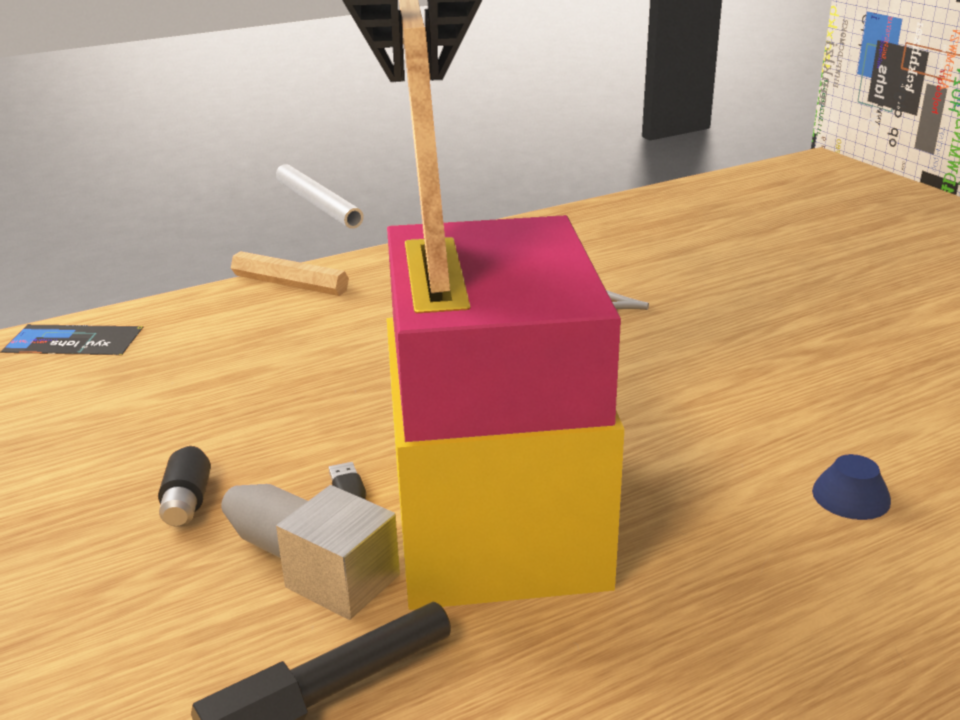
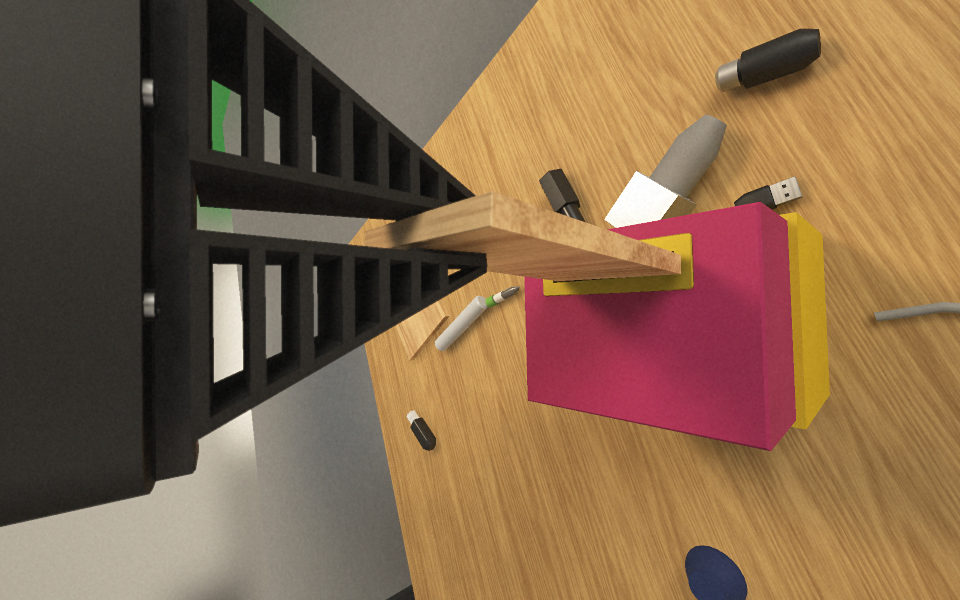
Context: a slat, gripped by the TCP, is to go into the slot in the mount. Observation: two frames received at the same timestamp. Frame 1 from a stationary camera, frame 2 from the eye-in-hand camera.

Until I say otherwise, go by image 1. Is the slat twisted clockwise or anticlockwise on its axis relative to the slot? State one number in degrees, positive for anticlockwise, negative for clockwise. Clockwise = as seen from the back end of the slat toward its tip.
-1
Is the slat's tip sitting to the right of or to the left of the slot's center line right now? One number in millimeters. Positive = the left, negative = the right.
0
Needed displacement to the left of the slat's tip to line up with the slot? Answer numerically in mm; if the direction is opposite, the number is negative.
0
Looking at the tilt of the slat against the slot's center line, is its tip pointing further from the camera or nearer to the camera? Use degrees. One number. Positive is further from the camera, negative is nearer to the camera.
0
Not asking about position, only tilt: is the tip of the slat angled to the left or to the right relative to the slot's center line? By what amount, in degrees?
Right, 3°
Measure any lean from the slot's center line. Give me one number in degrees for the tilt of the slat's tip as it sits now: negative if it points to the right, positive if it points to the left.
-3°
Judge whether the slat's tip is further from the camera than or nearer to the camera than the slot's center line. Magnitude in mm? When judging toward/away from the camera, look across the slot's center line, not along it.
Further, 4 mm
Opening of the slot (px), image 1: (435, 271)
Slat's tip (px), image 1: (436, 262)
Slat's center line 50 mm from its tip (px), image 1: (423, 139)
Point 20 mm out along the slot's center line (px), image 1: (433, 223)
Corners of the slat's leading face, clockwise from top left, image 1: (424, 237), (440, 235), (449, 291), (431, 293)
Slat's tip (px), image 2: (612, 269)
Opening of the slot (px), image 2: (605, 269)
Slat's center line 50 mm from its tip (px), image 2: (534, 253)
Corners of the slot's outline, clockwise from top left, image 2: (552, 265), (673, 251), (674, 273), (552, 283)
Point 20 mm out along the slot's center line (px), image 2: (579, 266)
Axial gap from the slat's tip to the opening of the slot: 2 mm
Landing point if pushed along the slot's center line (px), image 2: (614, 269)
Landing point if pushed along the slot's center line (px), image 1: (436, 267)
